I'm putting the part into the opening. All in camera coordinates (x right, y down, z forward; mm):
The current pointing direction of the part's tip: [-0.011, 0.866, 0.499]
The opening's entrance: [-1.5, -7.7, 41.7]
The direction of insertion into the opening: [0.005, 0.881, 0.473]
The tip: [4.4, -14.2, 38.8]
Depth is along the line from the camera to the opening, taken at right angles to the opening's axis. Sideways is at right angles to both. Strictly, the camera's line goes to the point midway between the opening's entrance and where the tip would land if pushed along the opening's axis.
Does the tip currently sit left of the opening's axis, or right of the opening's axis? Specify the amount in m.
Right, 0.006 m
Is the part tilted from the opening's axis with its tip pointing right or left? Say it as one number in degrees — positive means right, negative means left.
-1
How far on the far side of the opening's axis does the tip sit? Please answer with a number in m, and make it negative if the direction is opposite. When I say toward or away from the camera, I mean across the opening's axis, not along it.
+0.001
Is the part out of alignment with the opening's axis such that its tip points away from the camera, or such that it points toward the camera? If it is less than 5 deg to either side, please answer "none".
none
